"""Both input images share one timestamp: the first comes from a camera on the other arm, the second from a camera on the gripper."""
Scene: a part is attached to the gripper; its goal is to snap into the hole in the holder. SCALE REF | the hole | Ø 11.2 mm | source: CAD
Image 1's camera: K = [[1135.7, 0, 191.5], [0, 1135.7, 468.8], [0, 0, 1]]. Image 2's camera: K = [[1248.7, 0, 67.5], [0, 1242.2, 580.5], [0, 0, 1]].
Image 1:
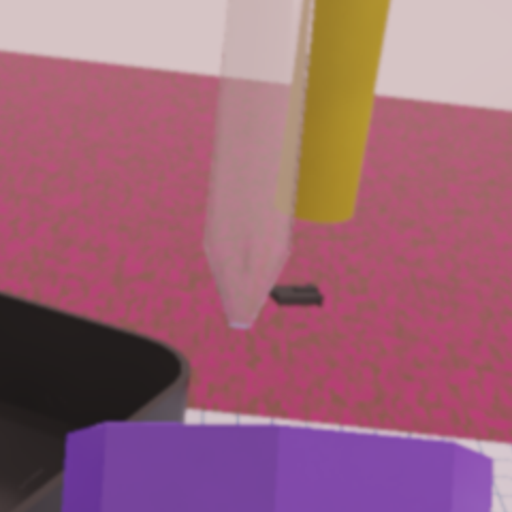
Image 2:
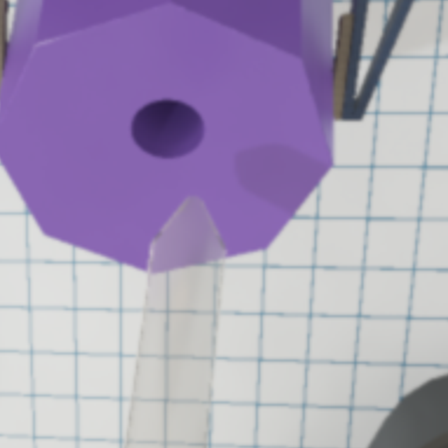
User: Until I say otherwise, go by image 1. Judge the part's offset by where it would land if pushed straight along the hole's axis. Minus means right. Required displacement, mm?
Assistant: -5 mm
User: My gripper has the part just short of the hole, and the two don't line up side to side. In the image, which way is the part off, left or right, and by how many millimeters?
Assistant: Left, 5 mm
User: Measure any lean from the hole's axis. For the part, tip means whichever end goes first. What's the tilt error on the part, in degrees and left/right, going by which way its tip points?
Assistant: 2° left
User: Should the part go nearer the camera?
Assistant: Yes
